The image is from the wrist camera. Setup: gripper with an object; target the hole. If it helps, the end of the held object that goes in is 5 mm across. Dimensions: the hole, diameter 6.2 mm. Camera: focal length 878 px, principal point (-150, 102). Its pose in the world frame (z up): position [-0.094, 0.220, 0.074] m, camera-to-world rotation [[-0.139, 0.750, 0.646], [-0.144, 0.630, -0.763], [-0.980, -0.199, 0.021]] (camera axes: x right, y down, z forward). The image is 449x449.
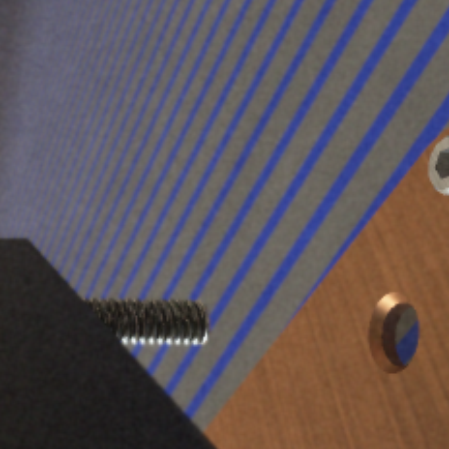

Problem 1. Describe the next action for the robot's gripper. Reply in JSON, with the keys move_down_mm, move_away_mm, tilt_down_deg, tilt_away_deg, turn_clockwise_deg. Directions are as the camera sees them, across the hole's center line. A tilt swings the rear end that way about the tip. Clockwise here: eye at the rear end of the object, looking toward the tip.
{"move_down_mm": -2.9, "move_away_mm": -11.3, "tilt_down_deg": -11, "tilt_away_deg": -3, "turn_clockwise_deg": 0}

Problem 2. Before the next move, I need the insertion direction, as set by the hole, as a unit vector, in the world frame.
[0.00, 0.00, -1.00]

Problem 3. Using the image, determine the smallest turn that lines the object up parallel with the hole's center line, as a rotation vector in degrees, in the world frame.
[6, -10, 0]

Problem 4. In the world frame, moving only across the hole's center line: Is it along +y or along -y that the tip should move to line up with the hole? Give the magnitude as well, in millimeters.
+y, 5.3 mm

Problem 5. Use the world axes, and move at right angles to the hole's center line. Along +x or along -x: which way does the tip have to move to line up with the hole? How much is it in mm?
-x, 10.4 mm

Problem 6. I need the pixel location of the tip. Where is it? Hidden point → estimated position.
(202, 321)

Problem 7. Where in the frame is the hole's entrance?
(392, 332)

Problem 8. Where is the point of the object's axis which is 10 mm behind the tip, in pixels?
(110, 320)

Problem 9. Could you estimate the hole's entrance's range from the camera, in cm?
10.3 cm

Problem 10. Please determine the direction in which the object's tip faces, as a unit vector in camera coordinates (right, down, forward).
[1.00, 0.00, -0.05]

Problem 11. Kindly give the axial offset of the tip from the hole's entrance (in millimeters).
13.6 mm

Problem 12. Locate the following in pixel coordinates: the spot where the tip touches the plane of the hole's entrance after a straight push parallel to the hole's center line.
(325, 347)
